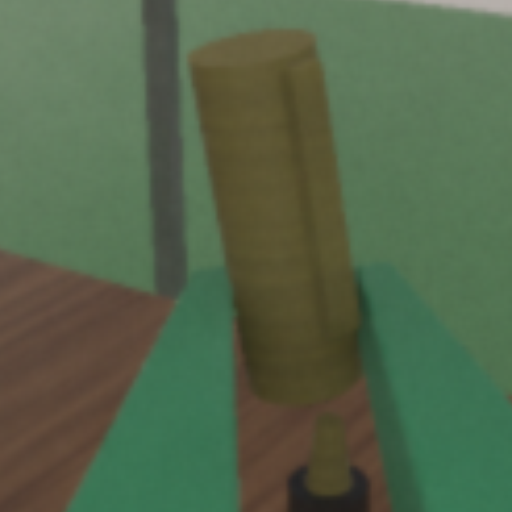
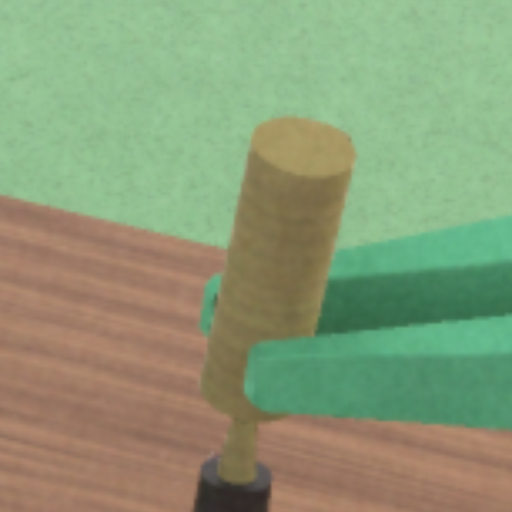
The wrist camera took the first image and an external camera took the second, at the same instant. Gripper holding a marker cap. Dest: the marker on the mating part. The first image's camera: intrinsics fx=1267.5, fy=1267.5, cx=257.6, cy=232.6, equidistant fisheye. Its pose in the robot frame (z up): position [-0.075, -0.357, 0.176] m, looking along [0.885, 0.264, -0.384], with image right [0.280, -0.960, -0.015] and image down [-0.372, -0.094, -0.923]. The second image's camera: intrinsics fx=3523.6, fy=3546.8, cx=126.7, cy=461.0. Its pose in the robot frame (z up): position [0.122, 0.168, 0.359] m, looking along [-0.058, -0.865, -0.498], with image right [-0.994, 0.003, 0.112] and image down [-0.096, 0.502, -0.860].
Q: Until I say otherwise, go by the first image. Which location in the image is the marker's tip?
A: (329, 420)
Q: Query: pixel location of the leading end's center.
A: (306, 376)
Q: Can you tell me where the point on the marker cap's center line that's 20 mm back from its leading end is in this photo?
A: (284, 243)
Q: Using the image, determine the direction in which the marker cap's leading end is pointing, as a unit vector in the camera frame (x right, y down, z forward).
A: [0.16, 0.91, 0.38]
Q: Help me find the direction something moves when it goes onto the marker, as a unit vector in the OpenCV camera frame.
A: [0.01, 0.92, 0.38]
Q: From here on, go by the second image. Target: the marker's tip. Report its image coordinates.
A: (244, 416)
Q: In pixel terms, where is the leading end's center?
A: (248, 393)
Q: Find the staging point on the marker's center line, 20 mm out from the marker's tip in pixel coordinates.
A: (261, 305)
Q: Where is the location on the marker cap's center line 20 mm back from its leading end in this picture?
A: (271, 290)
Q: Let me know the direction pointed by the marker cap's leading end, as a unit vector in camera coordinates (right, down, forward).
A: [-0.16, 0.78, 0.61]
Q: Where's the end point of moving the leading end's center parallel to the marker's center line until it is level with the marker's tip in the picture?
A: (243, 427)
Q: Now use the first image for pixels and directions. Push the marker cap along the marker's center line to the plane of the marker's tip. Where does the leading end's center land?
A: (306, 415)
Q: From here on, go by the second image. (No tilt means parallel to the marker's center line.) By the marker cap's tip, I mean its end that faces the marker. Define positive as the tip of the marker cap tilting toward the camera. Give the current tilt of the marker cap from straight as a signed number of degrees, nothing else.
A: -7.6
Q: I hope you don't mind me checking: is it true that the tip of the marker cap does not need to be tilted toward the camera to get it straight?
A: No
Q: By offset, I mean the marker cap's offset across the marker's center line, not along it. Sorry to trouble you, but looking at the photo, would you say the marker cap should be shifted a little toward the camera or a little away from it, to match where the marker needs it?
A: away
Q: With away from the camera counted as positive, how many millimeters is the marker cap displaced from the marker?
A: -3.4 mm
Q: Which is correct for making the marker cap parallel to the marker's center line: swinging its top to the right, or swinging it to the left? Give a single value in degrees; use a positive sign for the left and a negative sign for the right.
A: 3.4
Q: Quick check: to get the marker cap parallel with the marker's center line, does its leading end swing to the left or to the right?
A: right
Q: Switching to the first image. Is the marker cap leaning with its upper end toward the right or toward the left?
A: Its upper end is leaning toward the left.
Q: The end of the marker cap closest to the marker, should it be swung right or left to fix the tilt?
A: It should be swung left.
